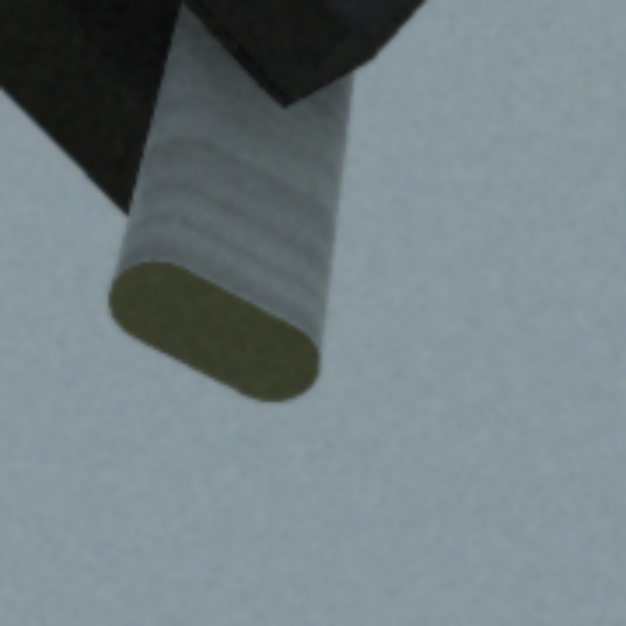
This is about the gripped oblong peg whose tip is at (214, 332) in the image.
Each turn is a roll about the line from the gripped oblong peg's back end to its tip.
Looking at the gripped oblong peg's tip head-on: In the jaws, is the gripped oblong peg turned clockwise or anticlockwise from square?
Anticlockwise
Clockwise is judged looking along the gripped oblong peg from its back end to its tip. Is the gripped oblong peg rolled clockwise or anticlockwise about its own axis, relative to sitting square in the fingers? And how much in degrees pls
Clockwise, 4 deg
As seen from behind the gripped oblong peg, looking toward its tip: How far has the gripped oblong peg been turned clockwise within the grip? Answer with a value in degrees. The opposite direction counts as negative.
4
